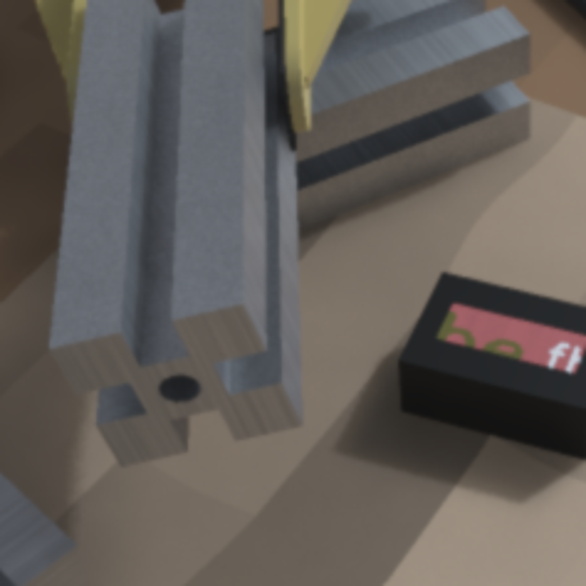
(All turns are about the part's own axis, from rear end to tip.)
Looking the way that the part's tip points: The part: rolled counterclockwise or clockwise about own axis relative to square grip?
Clockwise
